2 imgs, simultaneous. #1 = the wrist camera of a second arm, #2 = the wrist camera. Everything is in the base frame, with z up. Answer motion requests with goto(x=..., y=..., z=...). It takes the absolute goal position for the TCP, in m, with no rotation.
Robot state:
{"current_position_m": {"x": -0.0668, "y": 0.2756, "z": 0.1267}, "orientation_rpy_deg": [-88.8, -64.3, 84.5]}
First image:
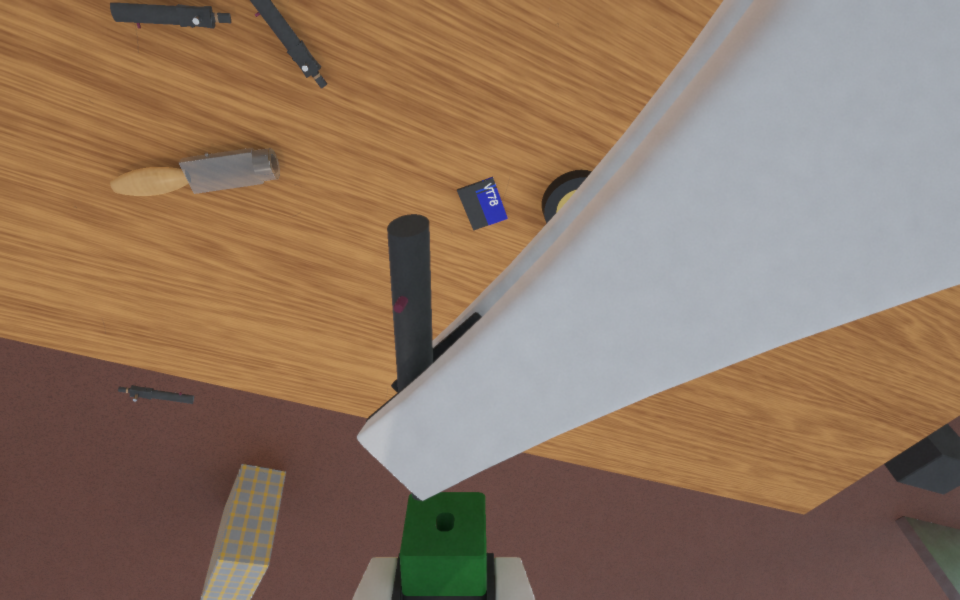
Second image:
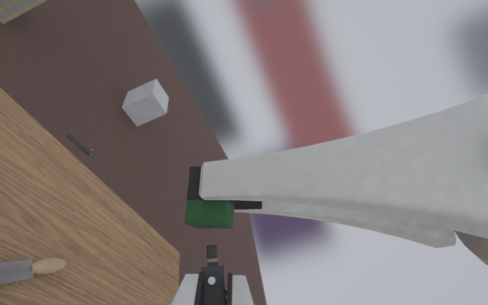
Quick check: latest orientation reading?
[-88.8, -64.3, 84.5]
